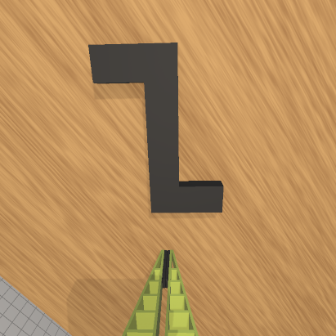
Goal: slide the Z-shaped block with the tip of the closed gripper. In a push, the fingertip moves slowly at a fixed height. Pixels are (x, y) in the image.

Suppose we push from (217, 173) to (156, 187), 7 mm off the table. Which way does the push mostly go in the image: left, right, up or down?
left

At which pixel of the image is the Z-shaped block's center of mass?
(163, 136)

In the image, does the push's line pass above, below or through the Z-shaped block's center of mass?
Below it

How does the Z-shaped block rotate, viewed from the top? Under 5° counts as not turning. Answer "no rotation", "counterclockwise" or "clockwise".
clockwise
